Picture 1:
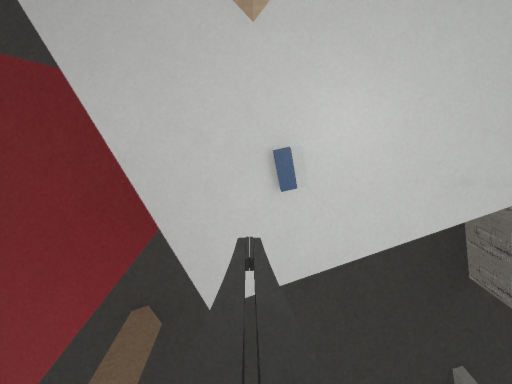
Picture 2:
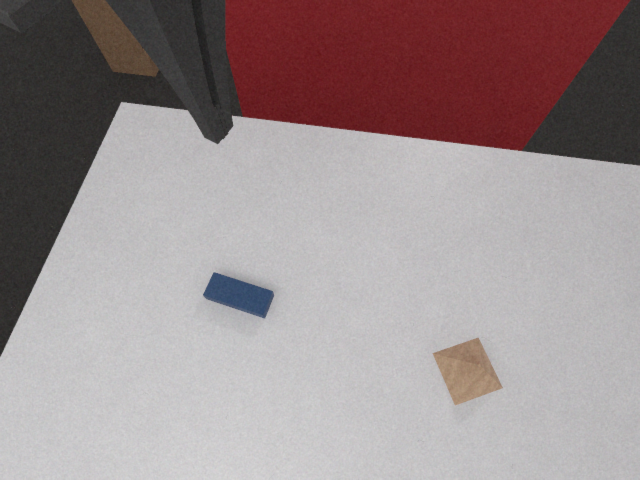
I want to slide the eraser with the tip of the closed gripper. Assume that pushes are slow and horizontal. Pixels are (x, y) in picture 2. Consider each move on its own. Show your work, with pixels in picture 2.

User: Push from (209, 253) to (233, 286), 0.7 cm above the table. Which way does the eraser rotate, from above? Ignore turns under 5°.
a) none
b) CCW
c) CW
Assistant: Center of mass: (239, 295)
The line of the push goes through the center of mass.
The fingertip meets that side 56° from head-on, so it slides along it, and the force ends up right of the center of mass.
That turns it counterclockwise.
Answer: b

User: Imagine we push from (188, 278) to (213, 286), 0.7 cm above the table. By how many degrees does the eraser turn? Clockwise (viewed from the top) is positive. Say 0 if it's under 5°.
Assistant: Center of mass: (239, 295)
The line of the push goes through the center of mass.
That leaves almost no lever to turn it.
Answer: 0
